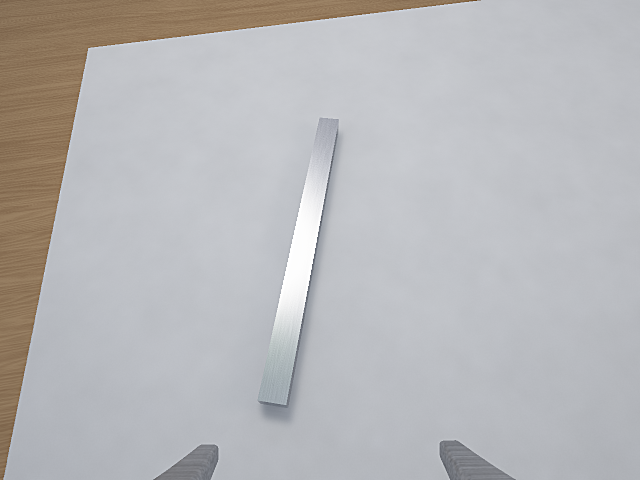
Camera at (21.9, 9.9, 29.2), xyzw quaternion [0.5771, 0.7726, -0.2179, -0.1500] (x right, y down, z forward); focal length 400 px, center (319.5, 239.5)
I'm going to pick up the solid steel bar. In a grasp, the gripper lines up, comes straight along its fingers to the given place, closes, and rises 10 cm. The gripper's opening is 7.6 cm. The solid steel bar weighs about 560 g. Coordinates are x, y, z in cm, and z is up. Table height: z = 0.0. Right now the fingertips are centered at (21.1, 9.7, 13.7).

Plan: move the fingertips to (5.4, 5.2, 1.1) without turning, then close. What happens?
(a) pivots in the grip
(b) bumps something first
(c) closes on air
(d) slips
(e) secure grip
e
